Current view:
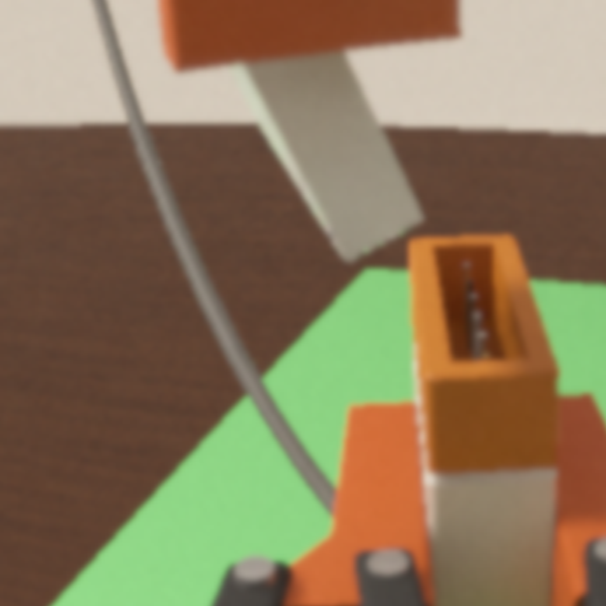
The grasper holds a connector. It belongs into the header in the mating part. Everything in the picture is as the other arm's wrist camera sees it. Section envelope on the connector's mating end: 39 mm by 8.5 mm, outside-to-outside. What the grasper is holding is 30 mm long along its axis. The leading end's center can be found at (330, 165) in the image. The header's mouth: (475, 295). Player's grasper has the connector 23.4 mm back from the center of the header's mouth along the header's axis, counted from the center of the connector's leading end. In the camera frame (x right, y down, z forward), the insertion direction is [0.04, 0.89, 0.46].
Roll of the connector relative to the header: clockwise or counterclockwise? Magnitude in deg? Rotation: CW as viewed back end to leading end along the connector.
Counterclockwise, 15°
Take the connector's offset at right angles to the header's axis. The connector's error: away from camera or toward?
Toward the camera.
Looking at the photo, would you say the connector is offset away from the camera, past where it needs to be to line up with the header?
No
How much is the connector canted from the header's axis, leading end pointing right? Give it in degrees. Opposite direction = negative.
20
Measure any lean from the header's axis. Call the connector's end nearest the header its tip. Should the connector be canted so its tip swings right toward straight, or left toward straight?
Left
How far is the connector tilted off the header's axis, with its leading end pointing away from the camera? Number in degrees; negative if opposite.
15
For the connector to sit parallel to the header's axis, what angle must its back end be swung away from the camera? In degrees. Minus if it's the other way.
15
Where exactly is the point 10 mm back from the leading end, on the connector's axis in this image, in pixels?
(293, 90)
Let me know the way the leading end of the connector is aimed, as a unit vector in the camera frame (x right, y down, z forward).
[0.37, 0.68, 0.63]
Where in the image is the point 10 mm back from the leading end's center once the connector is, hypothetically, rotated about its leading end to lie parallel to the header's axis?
(325, 76)
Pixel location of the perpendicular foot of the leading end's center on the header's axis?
(472, 121)
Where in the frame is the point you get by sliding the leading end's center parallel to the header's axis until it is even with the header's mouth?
(343, 357)
